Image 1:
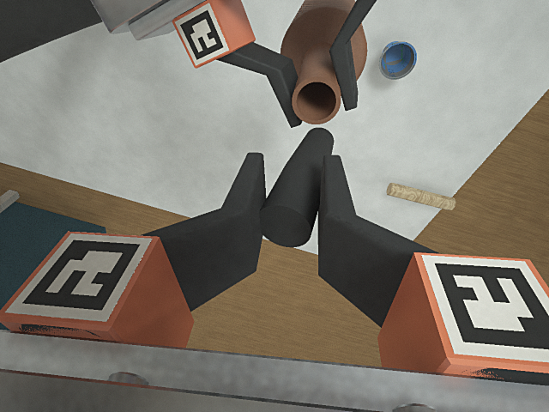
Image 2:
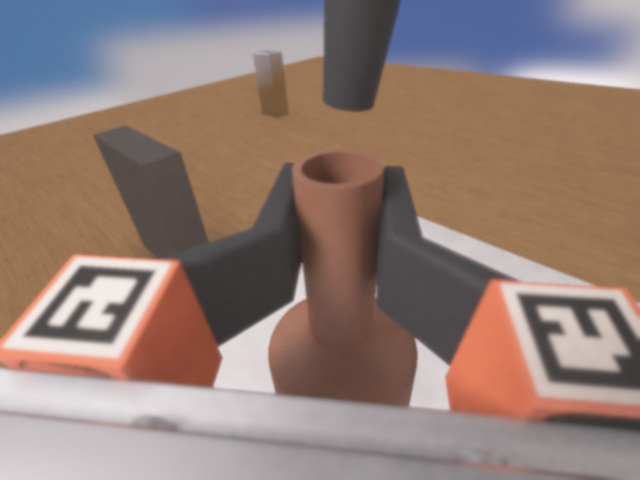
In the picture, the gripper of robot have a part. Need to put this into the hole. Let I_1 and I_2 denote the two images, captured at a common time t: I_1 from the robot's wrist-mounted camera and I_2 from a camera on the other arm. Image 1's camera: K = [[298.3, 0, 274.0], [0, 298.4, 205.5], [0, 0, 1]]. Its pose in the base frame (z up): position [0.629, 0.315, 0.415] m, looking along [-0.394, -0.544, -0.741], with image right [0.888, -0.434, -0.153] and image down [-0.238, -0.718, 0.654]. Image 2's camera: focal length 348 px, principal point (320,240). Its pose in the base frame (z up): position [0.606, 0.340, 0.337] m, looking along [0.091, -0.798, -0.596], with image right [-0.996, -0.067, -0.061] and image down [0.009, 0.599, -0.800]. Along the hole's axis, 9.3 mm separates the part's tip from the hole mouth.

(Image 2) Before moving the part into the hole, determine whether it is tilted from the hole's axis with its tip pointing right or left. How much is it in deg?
Left, 8 degrees
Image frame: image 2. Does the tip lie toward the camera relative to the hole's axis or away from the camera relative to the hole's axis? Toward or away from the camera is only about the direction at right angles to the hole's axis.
Away
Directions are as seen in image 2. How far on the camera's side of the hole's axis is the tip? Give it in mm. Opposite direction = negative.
-10
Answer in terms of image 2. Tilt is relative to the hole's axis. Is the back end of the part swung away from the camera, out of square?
No
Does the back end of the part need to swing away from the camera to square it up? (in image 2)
Yes
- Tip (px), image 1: (319,140)
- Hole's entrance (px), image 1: (316,102)
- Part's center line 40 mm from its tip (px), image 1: (289,212)
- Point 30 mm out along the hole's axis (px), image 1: (310,143)
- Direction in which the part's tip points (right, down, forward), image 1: [0.31, -0.64, 0.71]
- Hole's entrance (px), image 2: (337,166)
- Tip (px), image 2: (348,102)
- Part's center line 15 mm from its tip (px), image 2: (360,15)
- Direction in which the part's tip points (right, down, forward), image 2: [-0.08, 0.76, 0.65]
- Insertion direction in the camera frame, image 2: [0.05, 0.80, 0.60]
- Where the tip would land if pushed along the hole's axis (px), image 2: (348,145)
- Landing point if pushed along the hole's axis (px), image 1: (320,128)
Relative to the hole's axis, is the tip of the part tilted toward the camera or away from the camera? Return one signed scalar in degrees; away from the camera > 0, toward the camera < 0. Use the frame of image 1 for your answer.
-1
